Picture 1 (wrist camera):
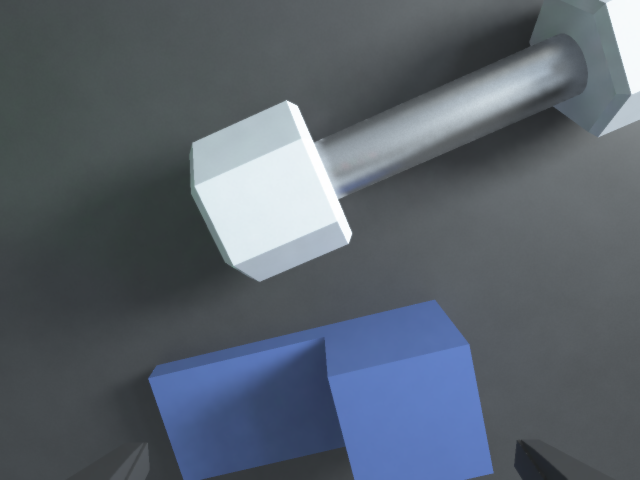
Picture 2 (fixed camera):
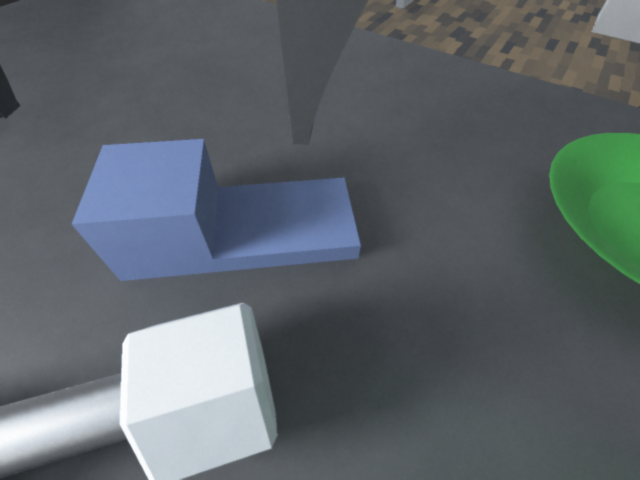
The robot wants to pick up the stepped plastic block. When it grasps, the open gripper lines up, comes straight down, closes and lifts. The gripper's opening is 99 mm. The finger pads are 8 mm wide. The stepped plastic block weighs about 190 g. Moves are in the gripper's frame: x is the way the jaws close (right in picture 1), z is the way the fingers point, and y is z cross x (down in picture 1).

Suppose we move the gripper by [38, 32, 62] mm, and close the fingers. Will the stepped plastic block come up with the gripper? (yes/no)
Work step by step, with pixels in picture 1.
Open fingertips: [297, 425] and [536, 424]
Their height above the table: 39 mm
Way in: clear.
The fingers overlap it by 11 mm from their tips.
Width at the pads: 57 mm
Once gripped, the pads press on it about 15° from head-on.
Weight: about 190 g
Center of mass: [357, 396], 21 mm horizontally from the middle of where it's gripped
The pads can hold that.
Answer: yes

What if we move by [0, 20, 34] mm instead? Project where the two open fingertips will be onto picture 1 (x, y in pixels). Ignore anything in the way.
[184, 442] and [469, 439]
